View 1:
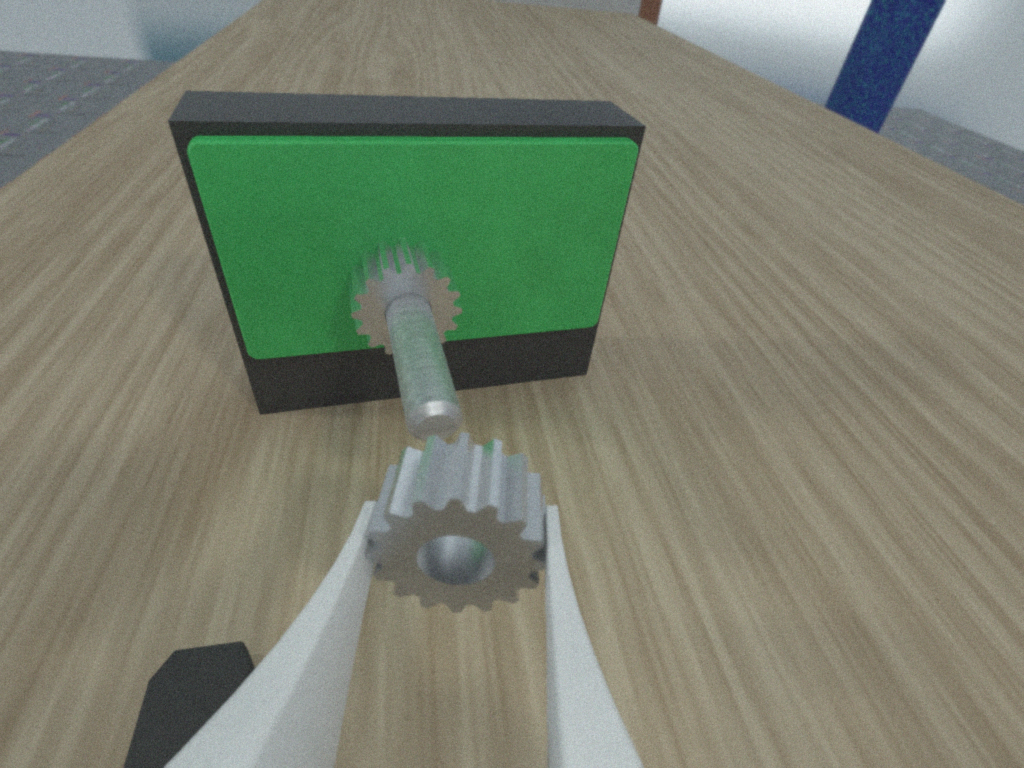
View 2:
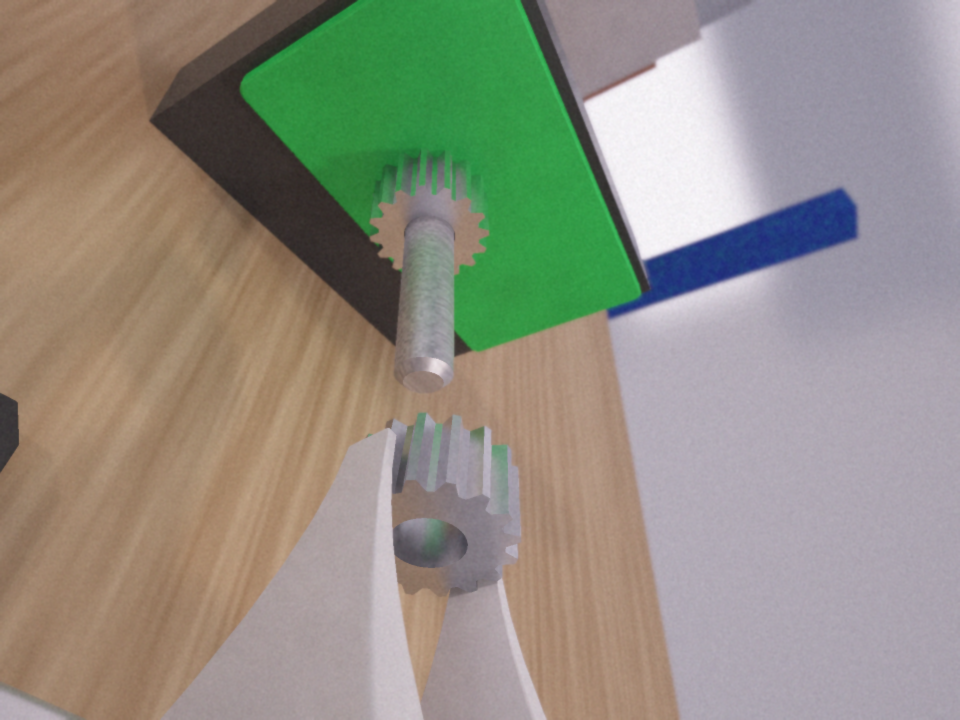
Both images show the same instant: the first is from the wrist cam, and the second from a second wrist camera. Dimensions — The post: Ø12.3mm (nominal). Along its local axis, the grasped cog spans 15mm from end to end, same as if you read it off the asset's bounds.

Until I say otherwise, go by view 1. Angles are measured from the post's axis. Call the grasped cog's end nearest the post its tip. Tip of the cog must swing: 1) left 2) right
1

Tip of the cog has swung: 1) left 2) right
2

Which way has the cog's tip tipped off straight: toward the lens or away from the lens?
Away from the lens, by 9°.

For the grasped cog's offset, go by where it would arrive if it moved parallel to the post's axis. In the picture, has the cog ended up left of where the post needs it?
No

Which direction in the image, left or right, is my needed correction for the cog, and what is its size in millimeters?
Left, 2.2 mm

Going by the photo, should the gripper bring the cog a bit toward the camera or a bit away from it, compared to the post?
A bit away from the camera, 2.1 mm.

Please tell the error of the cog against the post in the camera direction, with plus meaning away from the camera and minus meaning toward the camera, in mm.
-2.1 mm
